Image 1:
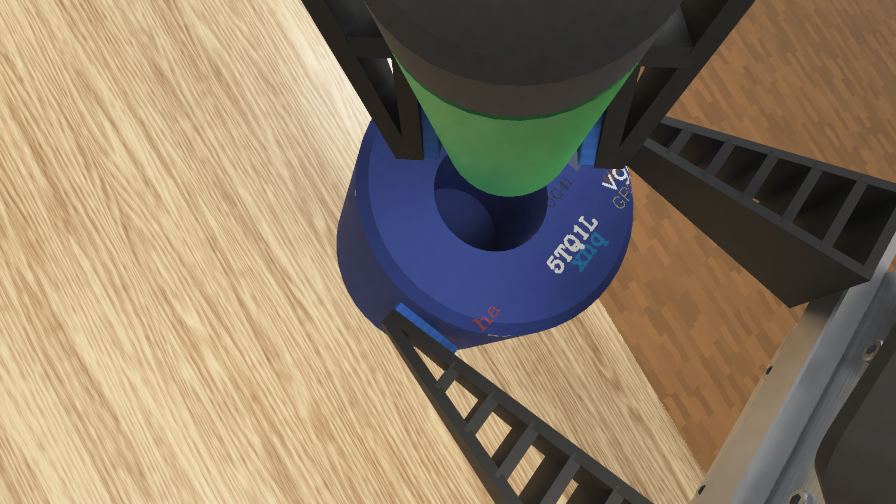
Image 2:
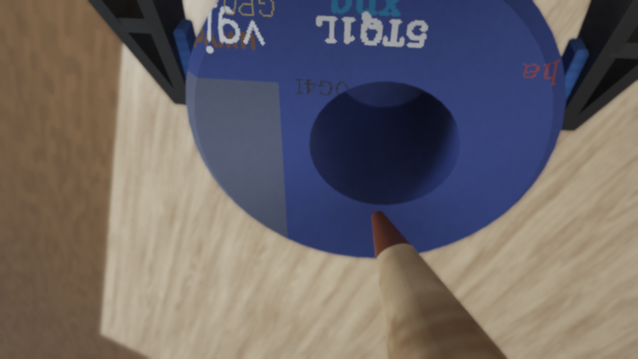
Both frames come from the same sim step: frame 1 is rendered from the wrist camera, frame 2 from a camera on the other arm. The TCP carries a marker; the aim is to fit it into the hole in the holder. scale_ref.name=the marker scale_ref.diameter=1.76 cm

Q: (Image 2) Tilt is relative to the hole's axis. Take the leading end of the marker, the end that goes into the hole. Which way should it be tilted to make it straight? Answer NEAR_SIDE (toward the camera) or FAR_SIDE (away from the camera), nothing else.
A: FAR_SIDE
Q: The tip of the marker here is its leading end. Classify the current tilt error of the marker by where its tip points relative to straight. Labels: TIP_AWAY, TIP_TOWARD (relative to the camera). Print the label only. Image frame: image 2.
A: TIP_TOWARD
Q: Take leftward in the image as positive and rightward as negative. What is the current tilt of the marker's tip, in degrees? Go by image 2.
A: 21°
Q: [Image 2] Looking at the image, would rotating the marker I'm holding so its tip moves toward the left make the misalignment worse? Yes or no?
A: Yes
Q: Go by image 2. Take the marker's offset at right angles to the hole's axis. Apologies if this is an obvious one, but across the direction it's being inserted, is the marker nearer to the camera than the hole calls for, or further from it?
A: further
